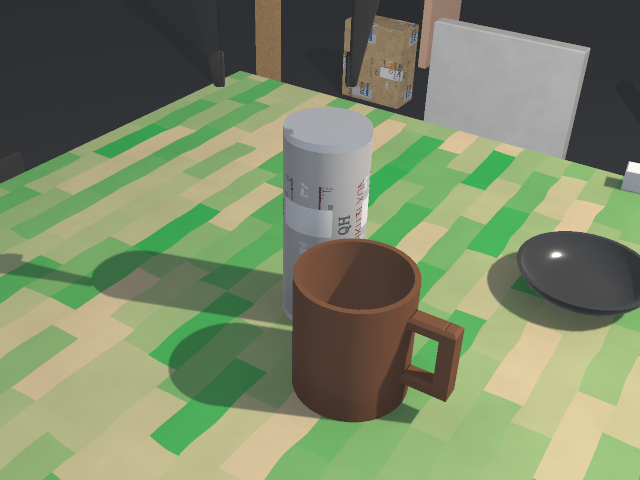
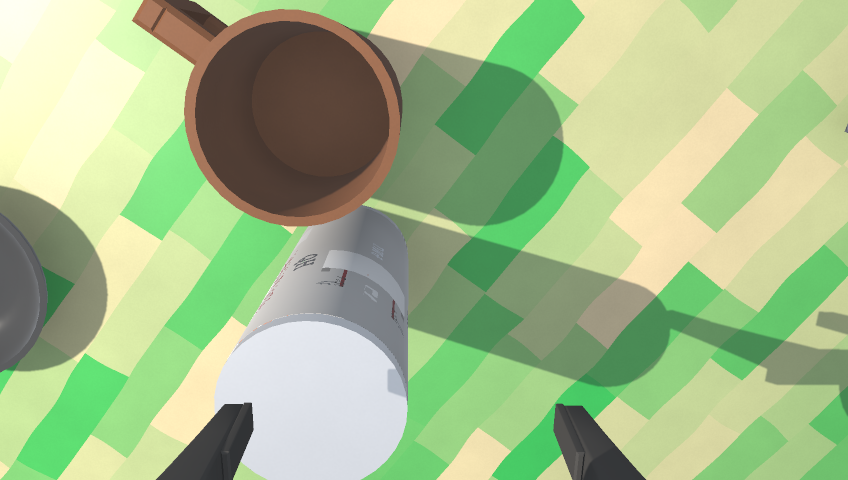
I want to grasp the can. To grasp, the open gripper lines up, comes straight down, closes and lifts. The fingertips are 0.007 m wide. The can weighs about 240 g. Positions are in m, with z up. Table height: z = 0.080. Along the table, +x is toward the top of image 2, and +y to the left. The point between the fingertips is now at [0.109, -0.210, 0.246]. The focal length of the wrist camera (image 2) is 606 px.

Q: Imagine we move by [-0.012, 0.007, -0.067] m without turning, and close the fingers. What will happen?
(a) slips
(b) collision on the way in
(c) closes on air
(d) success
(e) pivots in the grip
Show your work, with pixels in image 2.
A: Open fingertips: [286, 331] and [485, 333]
Their height above the table: 0.099 m
Way in: a finger hits the can at [258, 396].
Answer: b

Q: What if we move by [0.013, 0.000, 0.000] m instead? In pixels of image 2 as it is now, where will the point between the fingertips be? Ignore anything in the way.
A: [404, 361]

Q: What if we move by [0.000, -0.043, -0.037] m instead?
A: [561, 338]
